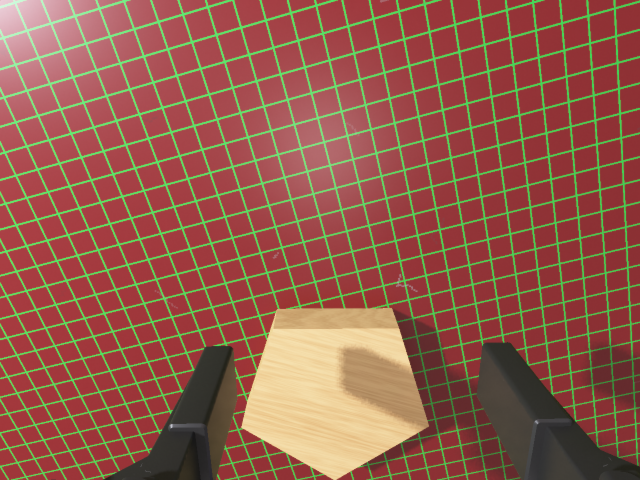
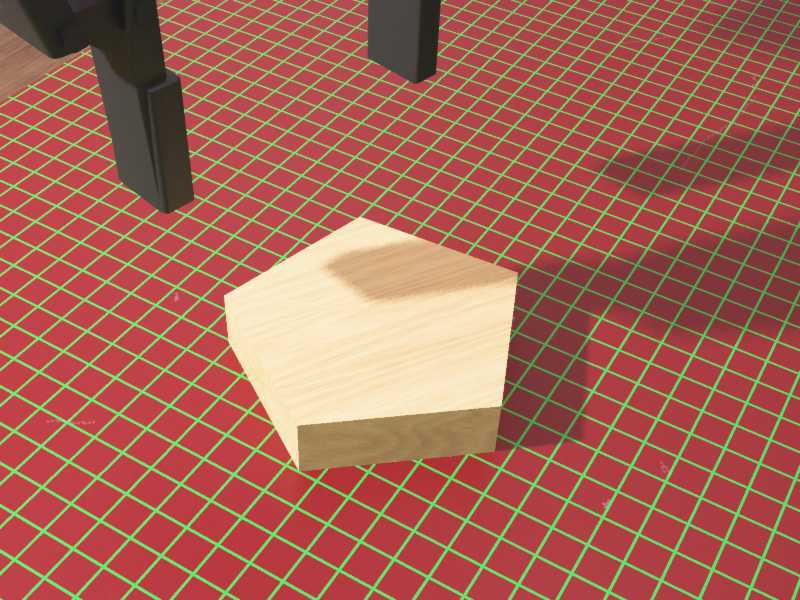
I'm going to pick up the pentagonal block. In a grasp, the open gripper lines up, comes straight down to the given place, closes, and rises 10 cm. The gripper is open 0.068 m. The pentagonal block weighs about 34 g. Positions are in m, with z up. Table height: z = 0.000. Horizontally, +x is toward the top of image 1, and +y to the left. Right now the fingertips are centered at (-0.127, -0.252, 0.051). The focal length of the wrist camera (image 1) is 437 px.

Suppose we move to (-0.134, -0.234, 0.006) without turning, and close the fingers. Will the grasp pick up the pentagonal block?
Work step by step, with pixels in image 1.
Open fingertips: (211, 320) and (389, 318)
Their height above the table: 0.006 m
Way in: a finger hits the pentagonal block at (395, 351).
Answer: No

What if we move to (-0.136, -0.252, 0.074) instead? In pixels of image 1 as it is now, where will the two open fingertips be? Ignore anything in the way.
(220, 465) and (509, 461)

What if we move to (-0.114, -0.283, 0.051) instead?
(346, 333) and (596, 330)

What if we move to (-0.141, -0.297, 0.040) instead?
(387, 390) and (605, 388)

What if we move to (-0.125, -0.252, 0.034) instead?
(244, 338) and (461, 335)
